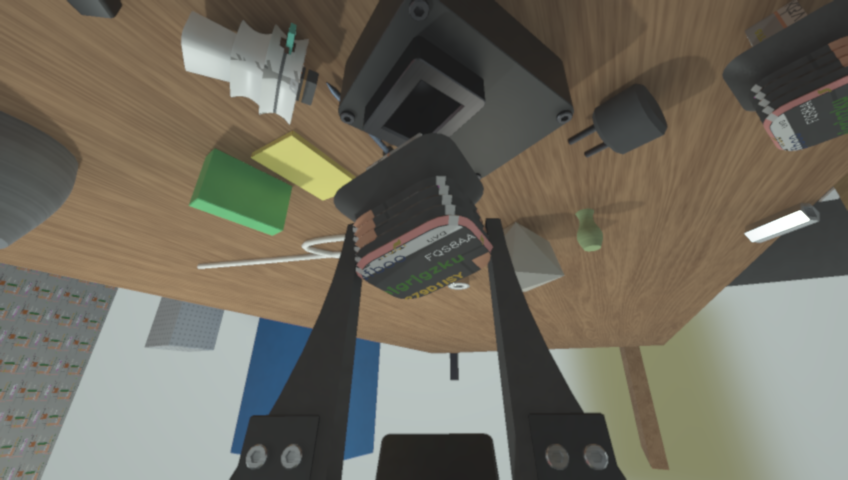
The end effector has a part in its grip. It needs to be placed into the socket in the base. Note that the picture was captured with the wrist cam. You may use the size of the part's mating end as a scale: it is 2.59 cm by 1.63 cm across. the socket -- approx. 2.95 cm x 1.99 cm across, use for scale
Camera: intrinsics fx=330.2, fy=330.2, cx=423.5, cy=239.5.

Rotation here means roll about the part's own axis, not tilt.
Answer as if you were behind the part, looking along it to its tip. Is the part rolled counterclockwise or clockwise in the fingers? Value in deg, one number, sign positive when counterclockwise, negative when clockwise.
28

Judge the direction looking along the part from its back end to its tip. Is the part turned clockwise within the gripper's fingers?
No
